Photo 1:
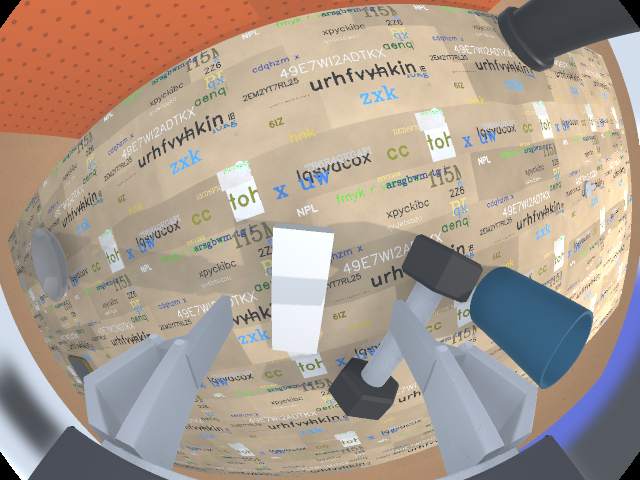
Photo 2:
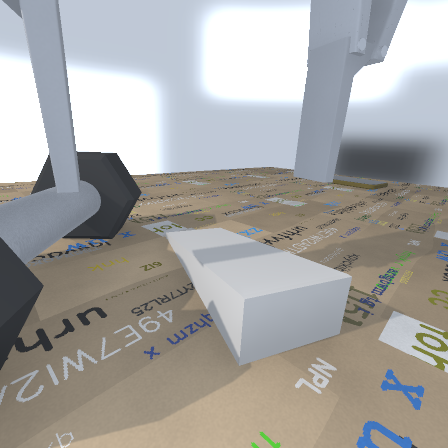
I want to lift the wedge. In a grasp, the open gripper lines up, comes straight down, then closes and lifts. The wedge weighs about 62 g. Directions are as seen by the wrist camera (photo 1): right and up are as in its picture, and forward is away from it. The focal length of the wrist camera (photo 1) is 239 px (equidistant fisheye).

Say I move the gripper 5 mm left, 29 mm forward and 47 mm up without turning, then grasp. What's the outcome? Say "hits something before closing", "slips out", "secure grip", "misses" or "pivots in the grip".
secure grip

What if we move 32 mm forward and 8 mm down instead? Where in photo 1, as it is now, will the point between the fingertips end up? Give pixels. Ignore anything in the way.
(313, 312)

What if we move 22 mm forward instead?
(312, 306)

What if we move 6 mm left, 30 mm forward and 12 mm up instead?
(304, 288)

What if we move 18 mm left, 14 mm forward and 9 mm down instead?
(287, 321)

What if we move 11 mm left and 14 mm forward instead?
(296, 309)

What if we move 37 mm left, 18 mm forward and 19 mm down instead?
(263, 330)
